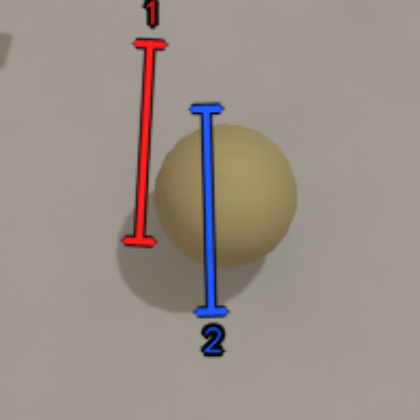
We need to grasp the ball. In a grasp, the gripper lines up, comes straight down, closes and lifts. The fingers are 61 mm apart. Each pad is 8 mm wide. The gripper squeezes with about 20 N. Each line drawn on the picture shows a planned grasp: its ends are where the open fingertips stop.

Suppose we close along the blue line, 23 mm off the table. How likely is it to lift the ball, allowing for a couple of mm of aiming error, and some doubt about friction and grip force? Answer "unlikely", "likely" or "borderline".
likely
